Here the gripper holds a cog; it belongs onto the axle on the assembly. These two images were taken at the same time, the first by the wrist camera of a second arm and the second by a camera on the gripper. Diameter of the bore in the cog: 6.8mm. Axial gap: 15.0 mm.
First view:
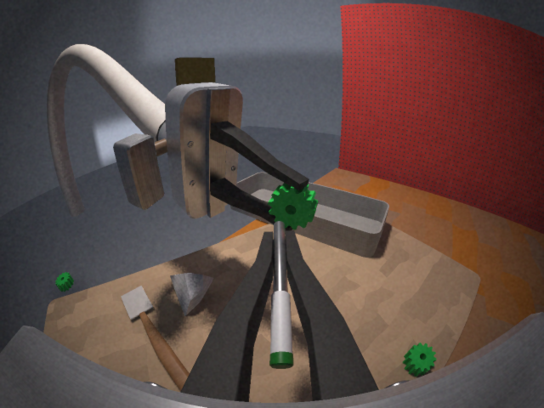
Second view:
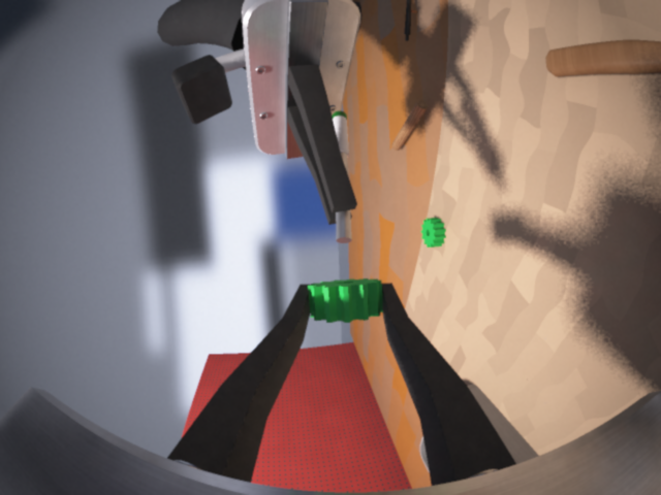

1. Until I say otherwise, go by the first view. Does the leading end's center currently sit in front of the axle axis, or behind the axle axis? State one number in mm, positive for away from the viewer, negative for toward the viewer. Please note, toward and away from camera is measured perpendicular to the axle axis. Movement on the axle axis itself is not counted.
+1.3
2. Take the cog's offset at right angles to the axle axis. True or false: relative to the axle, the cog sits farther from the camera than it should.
True
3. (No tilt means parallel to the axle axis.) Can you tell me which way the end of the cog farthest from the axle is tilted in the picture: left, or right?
Right
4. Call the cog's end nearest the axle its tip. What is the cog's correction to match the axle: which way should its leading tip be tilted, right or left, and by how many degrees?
Right, 18.5 degrees
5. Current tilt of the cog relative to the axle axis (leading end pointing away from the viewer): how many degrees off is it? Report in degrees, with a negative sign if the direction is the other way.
-6.9
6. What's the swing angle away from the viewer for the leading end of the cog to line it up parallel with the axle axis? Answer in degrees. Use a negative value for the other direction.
+6.9
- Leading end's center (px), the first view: [290, 209]
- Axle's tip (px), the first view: [279, 225]
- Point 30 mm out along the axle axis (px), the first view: [278, 195]
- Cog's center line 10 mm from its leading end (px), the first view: [294, 202]
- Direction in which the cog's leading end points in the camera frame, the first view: [-0.34, 0.47, -0.82]
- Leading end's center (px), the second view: [344, 282]
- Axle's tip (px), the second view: [343, 240]
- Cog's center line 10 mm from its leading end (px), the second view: [346, 307]
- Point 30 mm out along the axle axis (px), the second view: [345, 318]
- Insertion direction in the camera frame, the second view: [-0.01, -0.93, 0.37]
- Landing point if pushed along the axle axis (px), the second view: [343, 247]
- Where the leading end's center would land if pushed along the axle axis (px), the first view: [292, 226]
